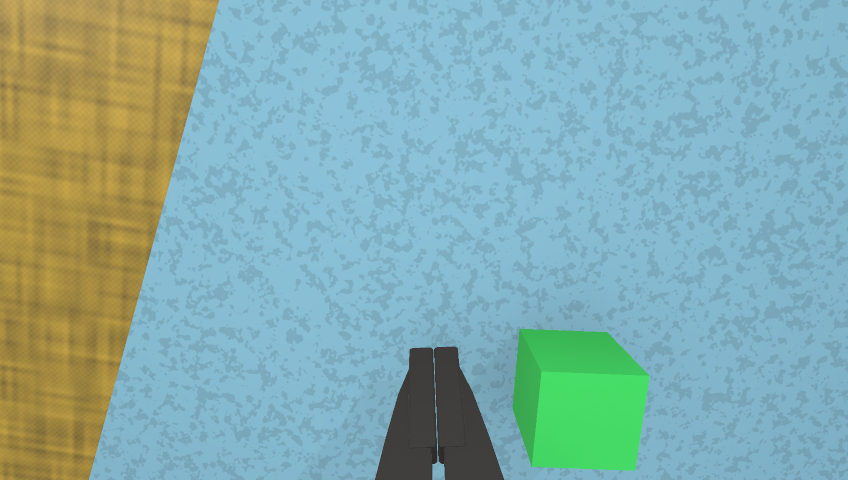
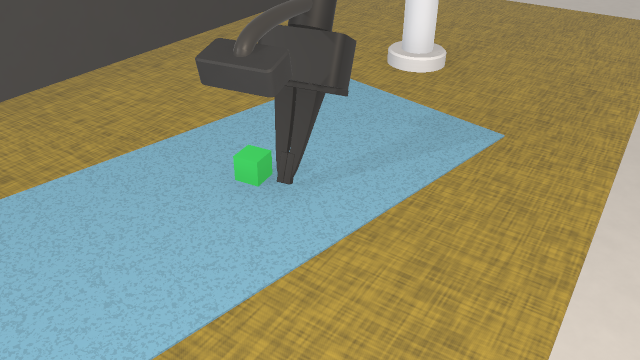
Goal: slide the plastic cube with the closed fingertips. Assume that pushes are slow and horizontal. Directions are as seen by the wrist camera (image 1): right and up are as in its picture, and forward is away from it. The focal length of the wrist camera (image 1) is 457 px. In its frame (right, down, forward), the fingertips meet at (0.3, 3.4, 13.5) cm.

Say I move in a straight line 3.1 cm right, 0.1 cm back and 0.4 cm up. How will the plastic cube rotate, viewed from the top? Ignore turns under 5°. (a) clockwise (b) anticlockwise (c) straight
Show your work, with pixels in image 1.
The push goes from (433, 356) to (538, 343).
In image 1, it goes mostly right.
The center of mass is at (572, 394). Projected to the push's height, it's at (567, 385).
The push's line passes above the center of mass.
Pushing right, above the center of mass, turns it clockwise.
Answer: a
